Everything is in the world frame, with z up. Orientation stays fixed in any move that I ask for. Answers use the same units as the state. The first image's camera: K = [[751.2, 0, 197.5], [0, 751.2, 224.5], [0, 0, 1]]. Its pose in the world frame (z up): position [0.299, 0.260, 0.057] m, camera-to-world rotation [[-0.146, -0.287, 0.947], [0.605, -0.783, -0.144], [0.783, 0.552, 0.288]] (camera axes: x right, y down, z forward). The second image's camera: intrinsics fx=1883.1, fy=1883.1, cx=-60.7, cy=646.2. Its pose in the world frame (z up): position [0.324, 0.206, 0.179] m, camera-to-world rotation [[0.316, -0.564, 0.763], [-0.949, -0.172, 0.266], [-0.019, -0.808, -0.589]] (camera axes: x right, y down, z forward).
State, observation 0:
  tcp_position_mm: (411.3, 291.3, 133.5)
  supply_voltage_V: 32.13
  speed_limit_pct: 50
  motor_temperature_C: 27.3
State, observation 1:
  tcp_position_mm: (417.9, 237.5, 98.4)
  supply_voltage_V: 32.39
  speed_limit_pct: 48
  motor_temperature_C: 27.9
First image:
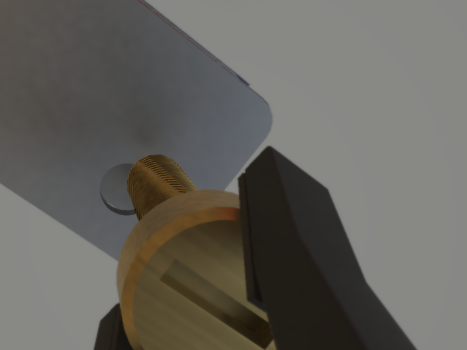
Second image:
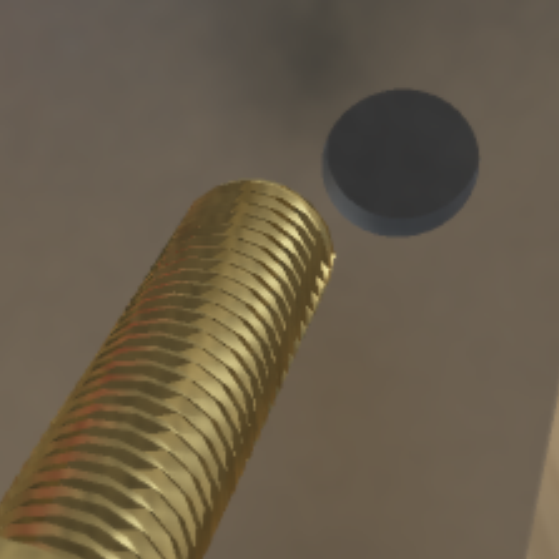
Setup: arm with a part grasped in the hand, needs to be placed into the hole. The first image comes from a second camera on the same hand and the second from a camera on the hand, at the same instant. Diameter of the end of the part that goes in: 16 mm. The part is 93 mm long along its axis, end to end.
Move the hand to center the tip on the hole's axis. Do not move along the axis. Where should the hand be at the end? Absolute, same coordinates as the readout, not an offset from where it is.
(418.5, 225.5, 98.4)

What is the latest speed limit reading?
48%
